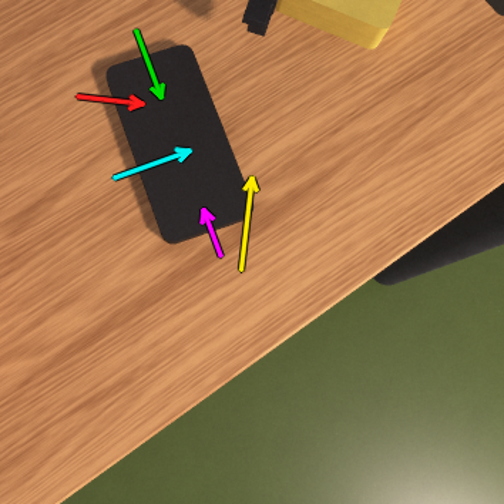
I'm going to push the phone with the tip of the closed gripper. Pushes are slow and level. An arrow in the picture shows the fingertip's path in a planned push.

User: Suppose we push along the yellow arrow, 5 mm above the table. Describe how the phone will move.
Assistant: It slides, and turns counterclockwise by about 20° (seen from above).
